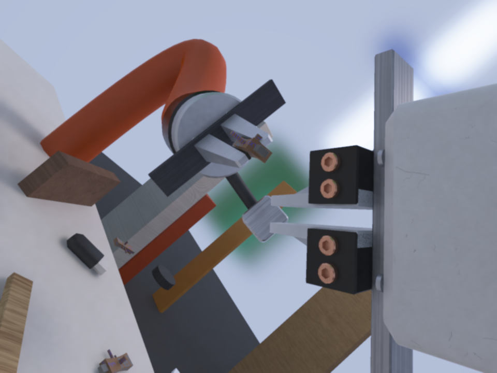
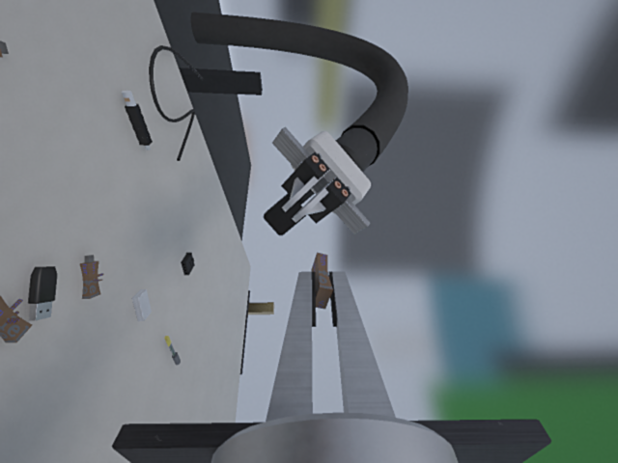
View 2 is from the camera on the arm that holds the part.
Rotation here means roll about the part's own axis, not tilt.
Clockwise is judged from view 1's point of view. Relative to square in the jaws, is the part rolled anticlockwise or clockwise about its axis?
Anticlockwise

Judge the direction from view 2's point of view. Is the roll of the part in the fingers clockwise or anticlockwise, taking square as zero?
Clockwise
